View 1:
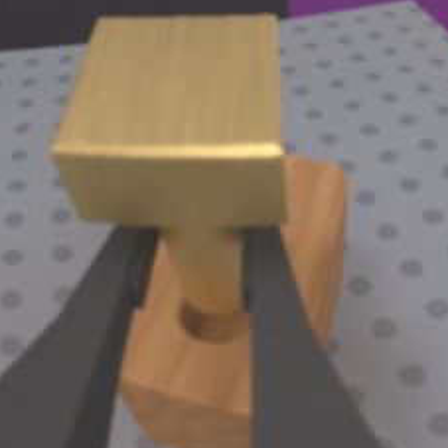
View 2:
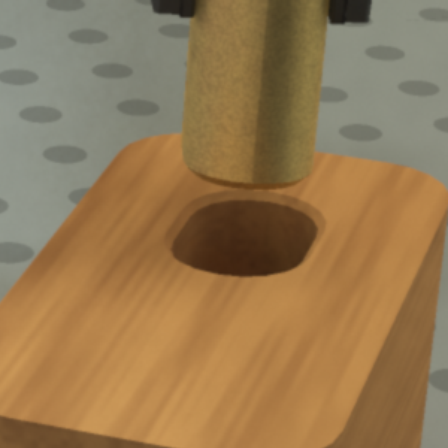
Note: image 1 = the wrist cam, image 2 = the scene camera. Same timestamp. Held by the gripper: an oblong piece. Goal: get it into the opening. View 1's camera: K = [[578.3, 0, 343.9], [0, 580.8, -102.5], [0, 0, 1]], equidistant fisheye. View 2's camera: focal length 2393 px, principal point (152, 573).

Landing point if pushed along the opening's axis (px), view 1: (222, 295)
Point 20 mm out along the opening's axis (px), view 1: (210, 248)
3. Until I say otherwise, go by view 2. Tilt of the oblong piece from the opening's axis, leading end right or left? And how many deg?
Left, 1°
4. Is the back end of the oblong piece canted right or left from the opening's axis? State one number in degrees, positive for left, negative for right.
-1
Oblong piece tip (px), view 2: (245, 163)
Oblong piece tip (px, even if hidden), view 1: (218, 272)
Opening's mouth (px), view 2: (245, 231)
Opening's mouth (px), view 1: (219, 298)
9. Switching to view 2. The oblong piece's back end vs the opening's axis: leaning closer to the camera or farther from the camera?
Farther
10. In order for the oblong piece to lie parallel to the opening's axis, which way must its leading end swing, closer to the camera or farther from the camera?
Farther
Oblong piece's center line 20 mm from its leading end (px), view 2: (259, 3)
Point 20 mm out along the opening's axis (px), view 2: (255, 82)
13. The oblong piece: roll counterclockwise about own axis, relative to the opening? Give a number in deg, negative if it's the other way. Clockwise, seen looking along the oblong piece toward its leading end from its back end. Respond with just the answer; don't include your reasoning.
17
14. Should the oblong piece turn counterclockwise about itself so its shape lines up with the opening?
No
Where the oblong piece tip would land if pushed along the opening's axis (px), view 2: (240, 235)
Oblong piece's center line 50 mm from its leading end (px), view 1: (182, 120)
